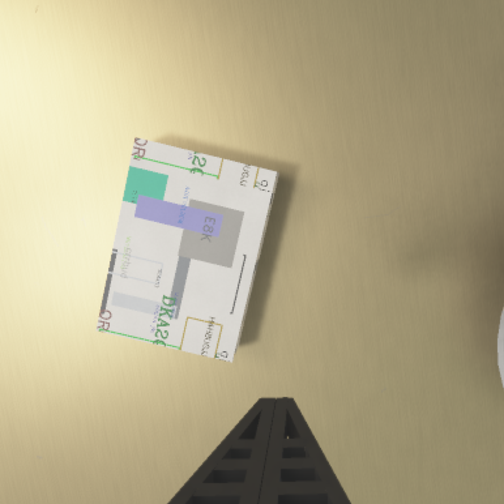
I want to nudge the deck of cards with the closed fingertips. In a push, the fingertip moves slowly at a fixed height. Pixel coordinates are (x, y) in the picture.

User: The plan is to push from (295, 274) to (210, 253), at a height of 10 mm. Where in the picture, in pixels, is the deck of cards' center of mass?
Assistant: (190, 249)

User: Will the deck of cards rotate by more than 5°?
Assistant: No
